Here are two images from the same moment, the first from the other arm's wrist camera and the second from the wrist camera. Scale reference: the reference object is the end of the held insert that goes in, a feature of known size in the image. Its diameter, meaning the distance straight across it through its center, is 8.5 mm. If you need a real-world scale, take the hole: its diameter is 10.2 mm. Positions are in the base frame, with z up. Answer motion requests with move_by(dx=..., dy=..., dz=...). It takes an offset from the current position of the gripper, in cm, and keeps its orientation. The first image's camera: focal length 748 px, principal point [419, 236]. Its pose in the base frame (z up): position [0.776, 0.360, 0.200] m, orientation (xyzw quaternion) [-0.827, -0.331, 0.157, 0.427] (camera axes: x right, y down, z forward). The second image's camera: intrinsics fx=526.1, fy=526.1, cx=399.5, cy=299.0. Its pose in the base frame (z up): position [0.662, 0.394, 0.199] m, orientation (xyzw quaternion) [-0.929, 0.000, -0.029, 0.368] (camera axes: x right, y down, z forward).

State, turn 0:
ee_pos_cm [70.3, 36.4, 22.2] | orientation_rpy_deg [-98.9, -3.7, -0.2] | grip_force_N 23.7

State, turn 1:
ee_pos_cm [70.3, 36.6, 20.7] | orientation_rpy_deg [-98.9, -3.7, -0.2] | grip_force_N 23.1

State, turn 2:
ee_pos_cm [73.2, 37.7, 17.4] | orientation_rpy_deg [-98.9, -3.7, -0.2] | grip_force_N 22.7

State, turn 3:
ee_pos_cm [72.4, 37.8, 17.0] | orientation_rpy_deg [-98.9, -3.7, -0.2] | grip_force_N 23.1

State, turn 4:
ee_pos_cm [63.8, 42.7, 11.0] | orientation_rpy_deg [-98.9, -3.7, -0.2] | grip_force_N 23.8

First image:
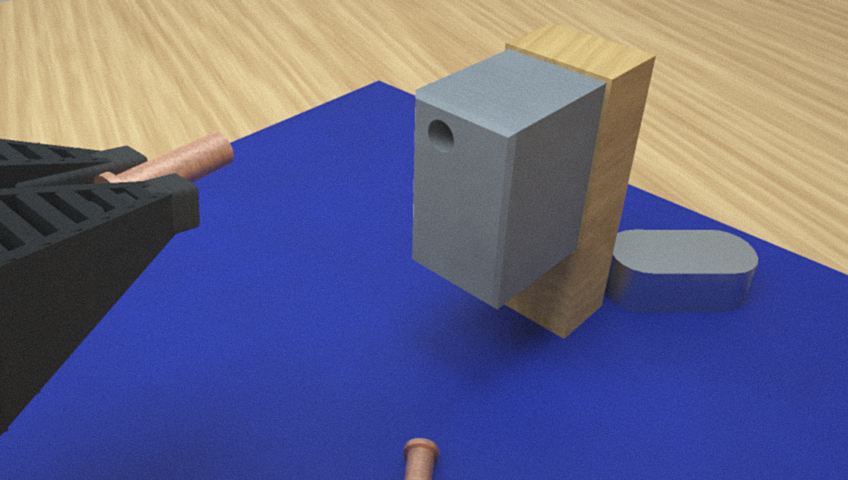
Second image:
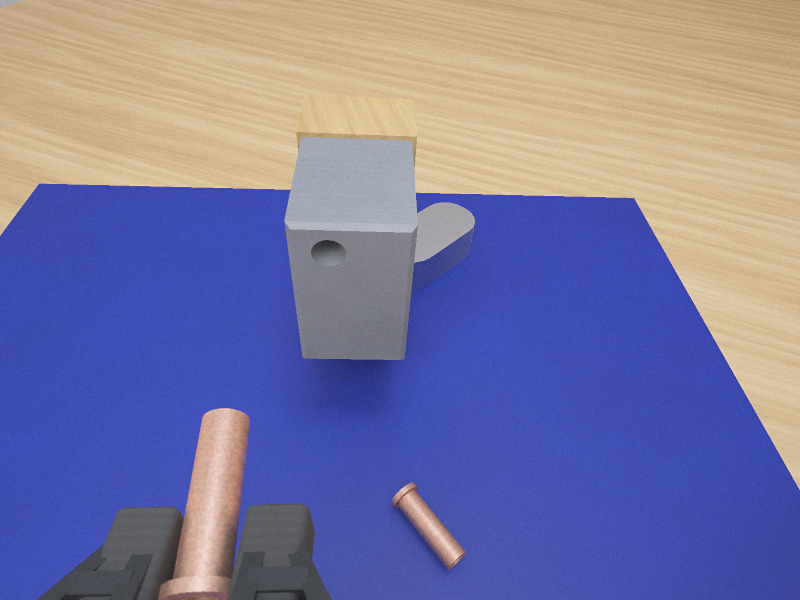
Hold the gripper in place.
move_by(dx=0.0, dy=0.0, dz=0.0)
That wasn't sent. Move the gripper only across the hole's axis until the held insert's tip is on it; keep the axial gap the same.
move_by(dx=1.3, dy=0.0, dz=-1.6)
